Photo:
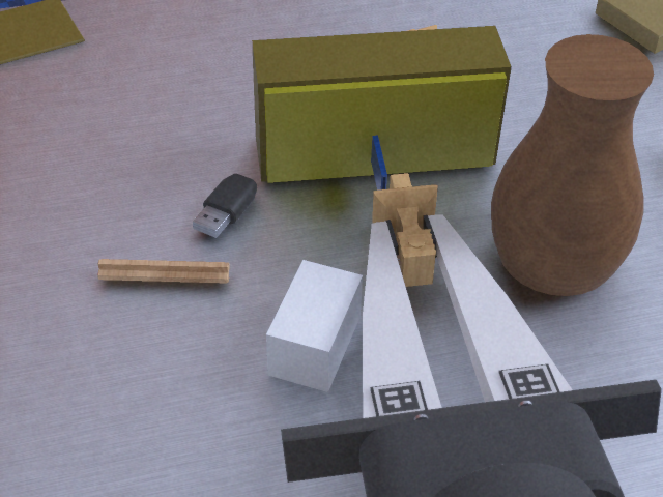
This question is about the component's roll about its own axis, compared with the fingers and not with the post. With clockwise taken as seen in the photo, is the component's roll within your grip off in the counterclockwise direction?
No
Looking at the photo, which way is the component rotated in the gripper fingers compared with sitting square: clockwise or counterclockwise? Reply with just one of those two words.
clockwise
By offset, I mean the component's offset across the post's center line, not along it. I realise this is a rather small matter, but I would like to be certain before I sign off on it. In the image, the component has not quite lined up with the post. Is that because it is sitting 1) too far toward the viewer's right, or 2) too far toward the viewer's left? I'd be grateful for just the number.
1
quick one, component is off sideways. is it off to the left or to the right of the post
to the right
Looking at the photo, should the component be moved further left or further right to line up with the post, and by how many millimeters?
Further left, 5.8 mm
